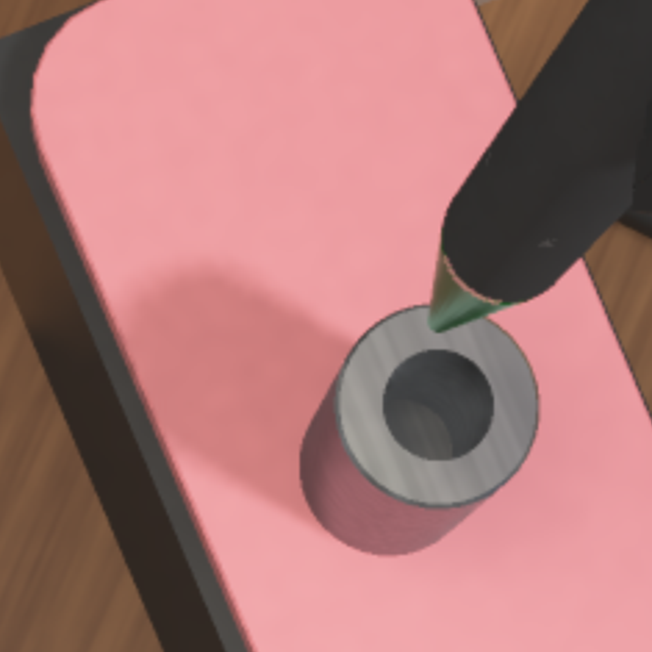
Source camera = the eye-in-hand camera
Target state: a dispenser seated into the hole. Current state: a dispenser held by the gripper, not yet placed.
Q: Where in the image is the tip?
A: (438,321)
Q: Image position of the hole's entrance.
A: (438,405)
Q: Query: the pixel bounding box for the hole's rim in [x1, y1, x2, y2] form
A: [382, 349, 494, 461]
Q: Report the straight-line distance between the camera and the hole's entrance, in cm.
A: 18.5 cm
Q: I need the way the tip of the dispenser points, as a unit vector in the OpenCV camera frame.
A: [-0.10, 0.04, 0.99]
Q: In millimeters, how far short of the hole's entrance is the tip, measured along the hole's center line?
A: 25 mm
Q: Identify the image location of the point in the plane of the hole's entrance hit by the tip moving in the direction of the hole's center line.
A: (386,396)
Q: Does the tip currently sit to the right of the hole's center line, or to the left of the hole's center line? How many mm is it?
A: 4 mm left
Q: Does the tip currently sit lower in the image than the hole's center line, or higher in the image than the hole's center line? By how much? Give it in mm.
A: 1 mm higher
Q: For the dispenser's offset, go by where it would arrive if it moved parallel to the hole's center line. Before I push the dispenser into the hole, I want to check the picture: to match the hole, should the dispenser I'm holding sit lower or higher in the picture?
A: lower
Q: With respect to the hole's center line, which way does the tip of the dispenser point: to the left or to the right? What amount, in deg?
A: 2 degrees left
